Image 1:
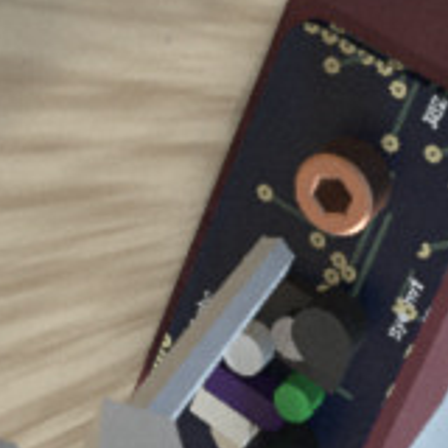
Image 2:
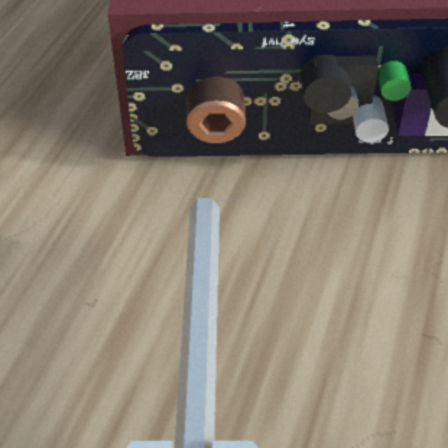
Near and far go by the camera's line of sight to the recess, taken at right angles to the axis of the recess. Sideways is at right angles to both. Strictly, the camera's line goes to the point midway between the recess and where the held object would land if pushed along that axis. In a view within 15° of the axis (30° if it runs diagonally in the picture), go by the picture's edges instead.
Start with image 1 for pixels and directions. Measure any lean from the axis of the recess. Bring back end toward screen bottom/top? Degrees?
Toward screen top, 5°
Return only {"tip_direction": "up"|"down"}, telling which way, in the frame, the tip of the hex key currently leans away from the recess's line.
{"tip_direction": "up"}
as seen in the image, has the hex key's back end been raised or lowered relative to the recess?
it's been lowered.
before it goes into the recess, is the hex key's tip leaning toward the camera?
no
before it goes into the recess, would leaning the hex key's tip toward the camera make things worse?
no
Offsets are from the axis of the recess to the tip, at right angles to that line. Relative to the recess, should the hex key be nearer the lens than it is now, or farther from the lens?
Farther
